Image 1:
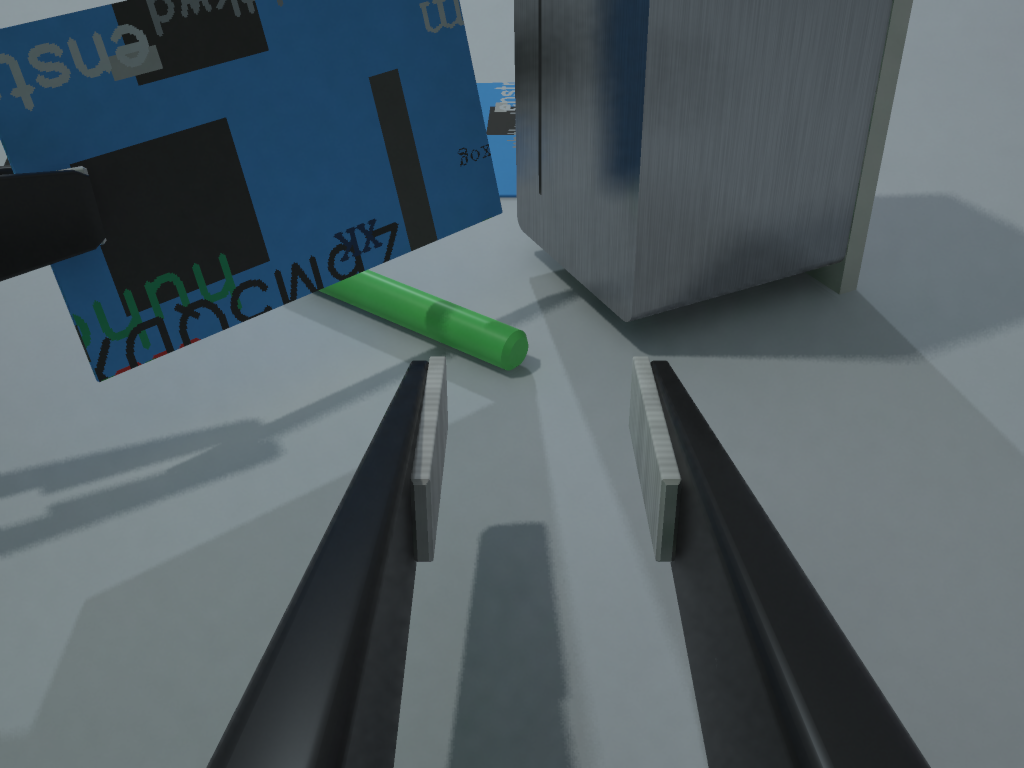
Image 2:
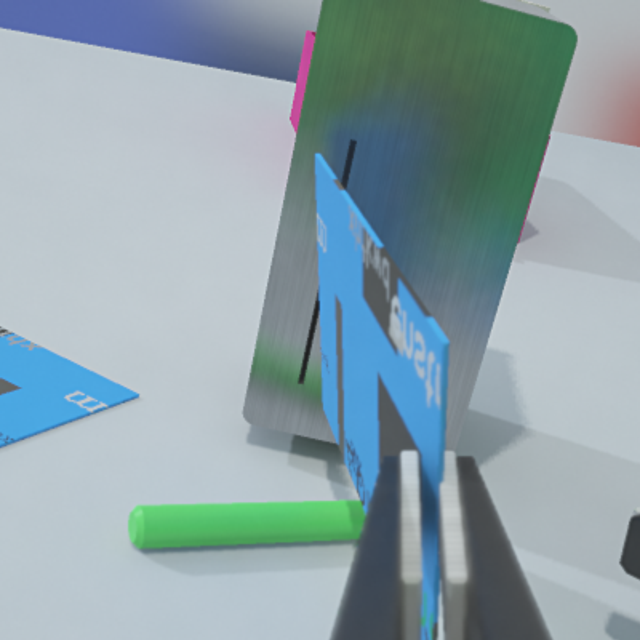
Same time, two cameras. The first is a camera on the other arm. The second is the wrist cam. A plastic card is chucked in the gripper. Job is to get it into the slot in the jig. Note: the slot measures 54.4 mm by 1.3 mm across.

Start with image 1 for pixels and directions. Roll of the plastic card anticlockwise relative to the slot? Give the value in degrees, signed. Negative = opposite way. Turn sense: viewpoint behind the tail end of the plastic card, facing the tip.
14
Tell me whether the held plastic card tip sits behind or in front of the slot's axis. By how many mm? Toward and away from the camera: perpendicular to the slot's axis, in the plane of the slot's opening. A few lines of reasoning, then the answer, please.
Image 1: tip at [474, 78], slot at [540, 67]
Image 2: tip at [321, 288], slot at [325, 268]
Let g be the gap along the axis, d the offset away from image 1's camera, and s the offset downward in image 1
s ≈ 0.0 mm
In image 1 it looks 12.8 mm out along the axis: 0.9 g + 0.44 d = 12.8
In image 2 it looks 0.0 mm across the axis (right is positive): -0.94 d + 0.34 s = 0.0
Solving: g = 14.2 mm, d = 0.0 mm
Answer: 0.0 mm
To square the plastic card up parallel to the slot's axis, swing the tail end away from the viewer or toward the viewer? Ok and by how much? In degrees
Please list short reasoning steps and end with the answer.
If it were straight, the plastic card would be seen about 68° from end-on
It's seen about 54° from end-on
Its tail end leans 68 - 54 = 14° toward the viewer, so its tip points away from the viewer
Answer: Away, 14°
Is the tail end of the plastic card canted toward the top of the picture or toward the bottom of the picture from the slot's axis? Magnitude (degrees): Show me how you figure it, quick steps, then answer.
Tip at [474, 78]
50 mm back along its center line: [245, 153]
If it were straight, that would be at [216, 123]
The difference has a component of 33.2 px toward the bottom of the picture
At about 6.03 px/mm, that's 33.2 / 6.03 = 5.5 mm
Its tail end leans asin(5.5 / 50) = 6° that way, so its tip points toward the top of the picture
Answer: Down, 6°
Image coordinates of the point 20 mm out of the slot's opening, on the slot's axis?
[447, 83]
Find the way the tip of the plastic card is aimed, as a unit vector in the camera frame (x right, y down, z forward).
[0.75, -0.40, 0.52]
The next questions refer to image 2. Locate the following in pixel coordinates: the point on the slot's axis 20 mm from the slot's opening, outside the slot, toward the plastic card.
[319, 297]
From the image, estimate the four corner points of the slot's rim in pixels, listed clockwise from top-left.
[349, 144], [355, 145], [304, 380], [298, 379]
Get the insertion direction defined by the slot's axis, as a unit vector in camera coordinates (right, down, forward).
[0.00, -0.46, 0.89]
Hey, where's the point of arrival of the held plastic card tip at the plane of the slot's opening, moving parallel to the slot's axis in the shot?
[325, 268]
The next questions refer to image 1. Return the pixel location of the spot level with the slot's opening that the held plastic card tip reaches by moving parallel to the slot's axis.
[540, 67]
